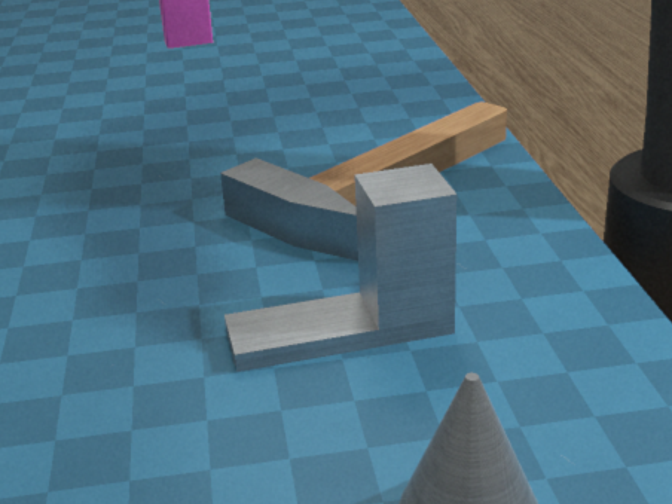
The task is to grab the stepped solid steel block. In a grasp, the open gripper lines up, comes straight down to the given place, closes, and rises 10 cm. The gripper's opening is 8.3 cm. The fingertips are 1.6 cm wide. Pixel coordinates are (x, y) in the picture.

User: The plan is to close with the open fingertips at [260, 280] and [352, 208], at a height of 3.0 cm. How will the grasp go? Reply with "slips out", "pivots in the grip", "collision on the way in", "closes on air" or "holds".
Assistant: closes on air
